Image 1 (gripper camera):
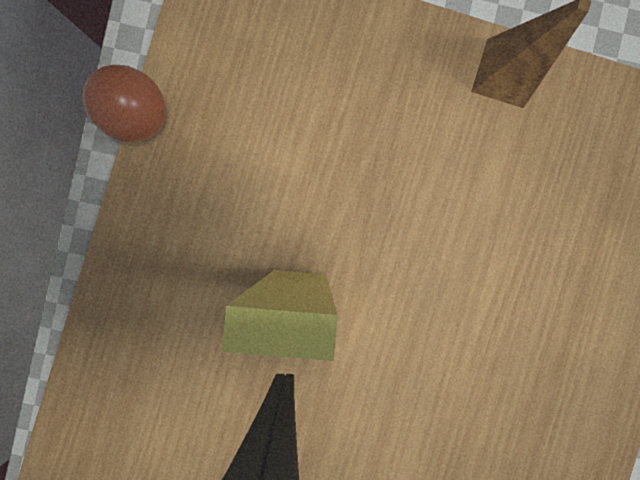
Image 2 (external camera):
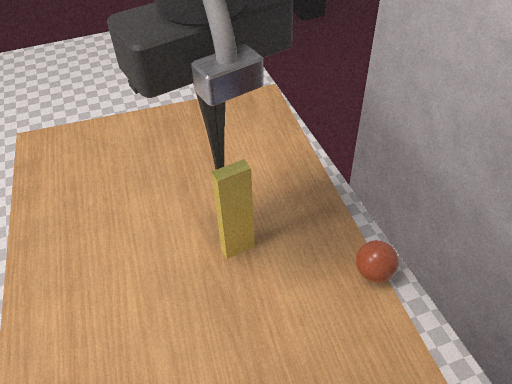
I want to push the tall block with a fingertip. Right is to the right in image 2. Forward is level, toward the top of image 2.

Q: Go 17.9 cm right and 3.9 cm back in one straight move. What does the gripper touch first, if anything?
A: The tall block
